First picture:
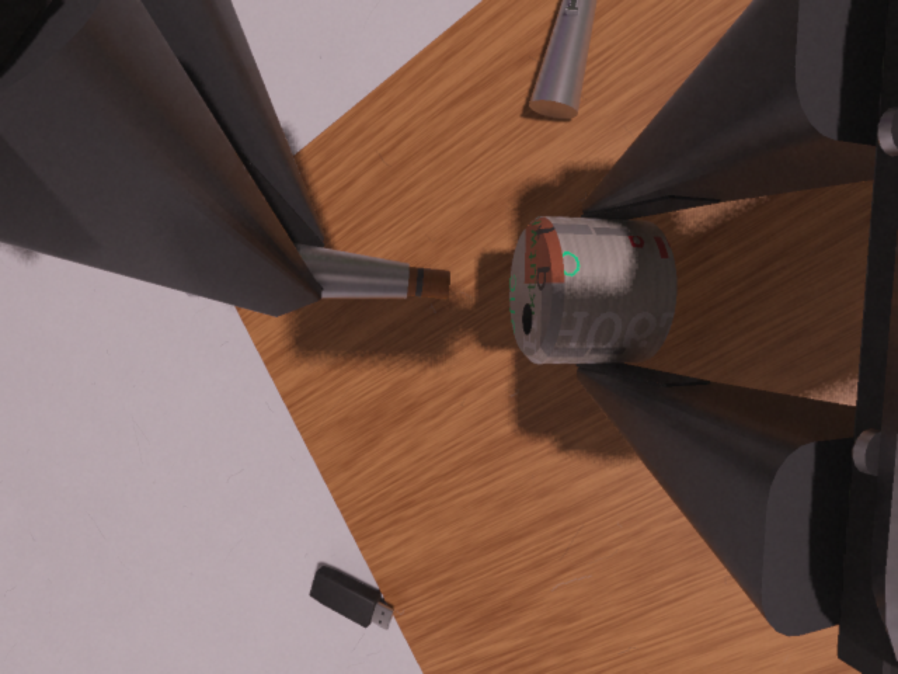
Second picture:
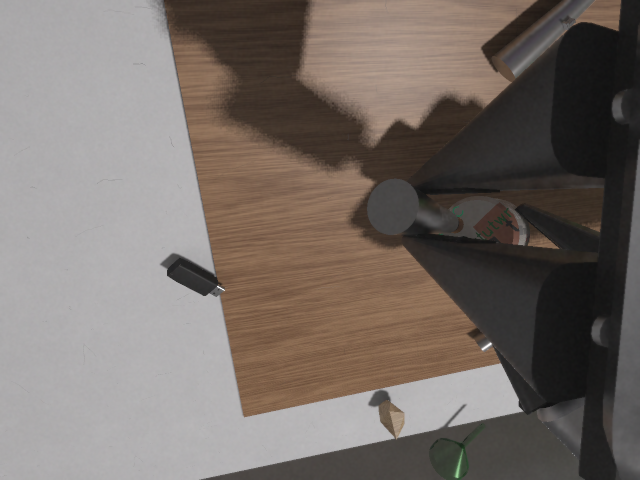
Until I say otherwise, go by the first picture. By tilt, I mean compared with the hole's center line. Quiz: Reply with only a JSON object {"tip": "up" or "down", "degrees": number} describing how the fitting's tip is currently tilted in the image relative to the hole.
{"tip": "down", "degrees": 4}
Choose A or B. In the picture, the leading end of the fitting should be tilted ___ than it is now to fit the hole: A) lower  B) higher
B
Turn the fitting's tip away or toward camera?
away
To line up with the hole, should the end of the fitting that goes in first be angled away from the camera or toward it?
away
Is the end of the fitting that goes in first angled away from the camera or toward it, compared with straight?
toward
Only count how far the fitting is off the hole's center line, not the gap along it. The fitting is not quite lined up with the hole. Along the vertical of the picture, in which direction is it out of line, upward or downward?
Upward
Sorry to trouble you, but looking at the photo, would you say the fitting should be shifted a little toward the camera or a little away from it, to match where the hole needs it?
toward
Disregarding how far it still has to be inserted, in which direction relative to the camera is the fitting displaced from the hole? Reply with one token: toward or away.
away
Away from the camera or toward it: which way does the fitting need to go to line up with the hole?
toward
